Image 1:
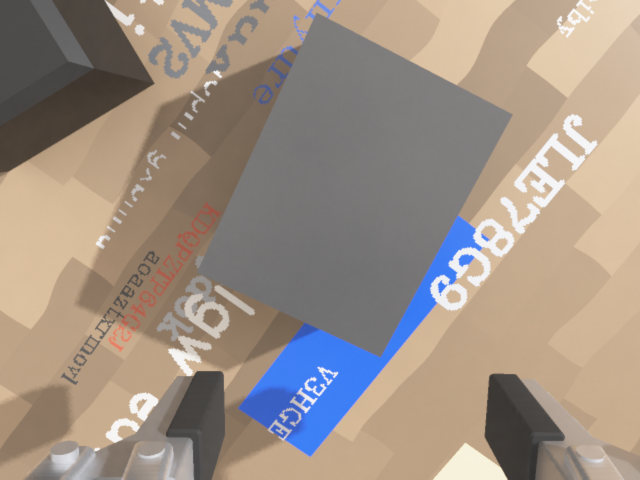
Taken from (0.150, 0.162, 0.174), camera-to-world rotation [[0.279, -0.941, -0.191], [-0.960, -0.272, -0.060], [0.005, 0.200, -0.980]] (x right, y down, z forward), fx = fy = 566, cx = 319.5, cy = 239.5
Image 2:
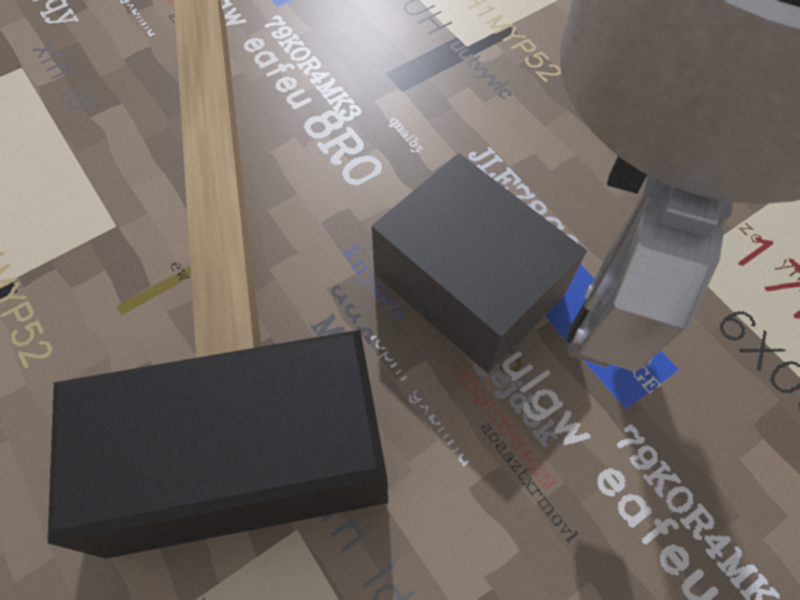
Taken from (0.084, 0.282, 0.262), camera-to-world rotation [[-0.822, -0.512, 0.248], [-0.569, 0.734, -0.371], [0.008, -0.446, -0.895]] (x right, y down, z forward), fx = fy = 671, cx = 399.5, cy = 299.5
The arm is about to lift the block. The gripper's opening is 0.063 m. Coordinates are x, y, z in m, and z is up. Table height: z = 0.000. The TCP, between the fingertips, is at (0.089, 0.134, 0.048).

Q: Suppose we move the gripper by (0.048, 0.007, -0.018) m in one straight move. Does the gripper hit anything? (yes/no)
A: yes

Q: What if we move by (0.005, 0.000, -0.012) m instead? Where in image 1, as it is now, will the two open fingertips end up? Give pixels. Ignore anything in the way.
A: (237, 363) and (478, 366)
